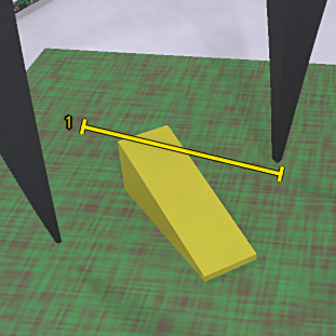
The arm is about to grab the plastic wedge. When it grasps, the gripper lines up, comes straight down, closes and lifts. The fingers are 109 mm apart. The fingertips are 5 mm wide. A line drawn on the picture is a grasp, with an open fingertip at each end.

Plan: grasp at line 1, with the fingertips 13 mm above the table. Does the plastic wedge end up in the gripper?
No
